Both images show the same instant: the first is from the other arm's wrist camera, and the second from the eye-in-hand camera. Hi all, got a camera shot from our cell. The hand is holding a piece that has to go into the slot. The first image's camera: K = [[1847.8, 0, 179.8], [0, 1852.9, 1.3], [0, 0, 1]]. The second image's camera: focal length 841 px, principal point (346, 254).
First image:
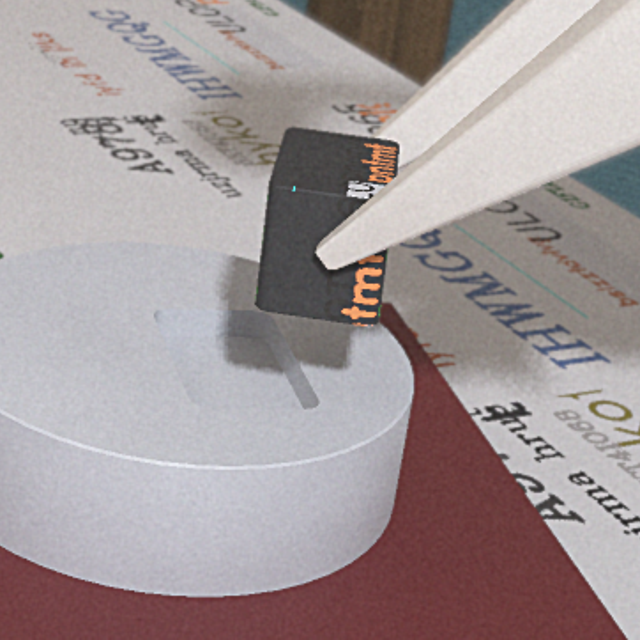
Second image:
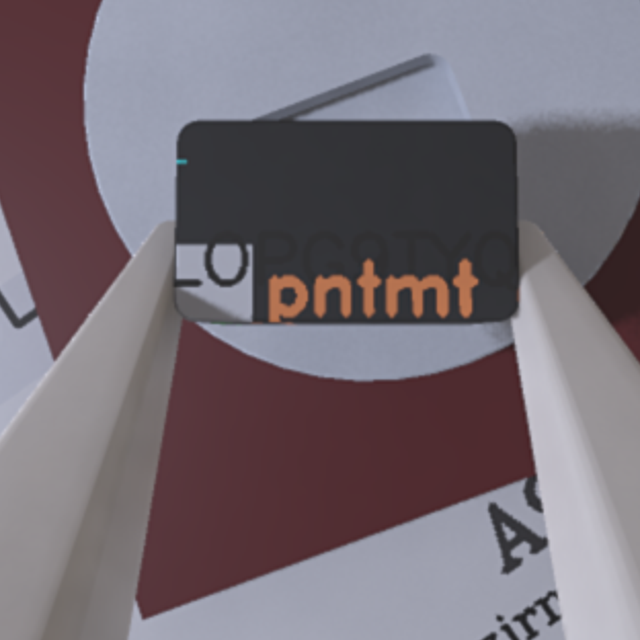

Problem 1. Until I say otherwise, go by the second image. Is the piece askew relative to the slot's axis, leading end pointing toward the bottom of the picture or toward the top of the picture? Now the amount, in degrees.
Down, 2°
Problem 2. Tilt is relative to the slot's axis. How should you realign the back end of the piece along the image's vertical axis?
Tilt it down
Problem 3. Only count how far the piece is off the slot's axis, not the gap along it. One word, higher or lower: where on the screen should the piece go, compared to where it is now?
higher
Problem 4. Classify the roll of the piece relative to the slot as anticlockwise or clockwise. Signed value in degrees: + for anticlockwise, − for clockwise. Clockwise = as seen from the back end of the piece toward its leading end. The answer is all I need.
-20
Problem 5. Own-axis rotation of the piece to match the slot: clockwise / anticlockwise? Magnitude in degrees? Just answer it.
Anticlockwise, 20°
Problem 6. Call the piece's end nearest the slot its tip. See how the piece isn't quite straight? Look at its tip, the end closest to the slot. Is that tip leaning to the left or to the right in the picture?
Left
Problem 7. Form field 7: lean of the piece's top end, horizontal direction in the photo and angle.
Right, 2°
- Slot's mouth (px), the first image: (233, 356)
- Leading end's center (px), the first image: (322, 281)
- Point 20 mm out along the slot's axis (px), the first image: (248, 253)
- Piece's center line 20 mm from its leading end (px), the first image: (335, 172)
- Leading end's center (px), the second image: (346, 243)
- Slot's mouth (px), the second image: (353, 162)
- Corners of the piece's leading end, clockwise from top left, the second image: (210, 163), (482, 163), (485, 325), (208, 325)
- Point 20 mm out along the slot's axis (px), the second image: (348, 134)
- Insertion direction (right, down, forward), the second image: [0.04, 0.07, 1.00]
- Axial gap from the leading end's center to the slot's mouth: 17.3 mm
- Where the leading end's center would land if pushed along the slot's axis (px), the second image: (351, 252)
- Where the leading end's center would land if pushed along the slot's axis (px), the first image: (308, 371)
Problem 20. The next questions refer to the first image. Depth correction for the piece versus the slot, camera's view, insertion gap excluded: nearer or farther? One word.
farther
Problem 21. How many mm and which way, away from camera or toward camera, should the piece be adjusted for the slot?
0.8 mm away from the camera.
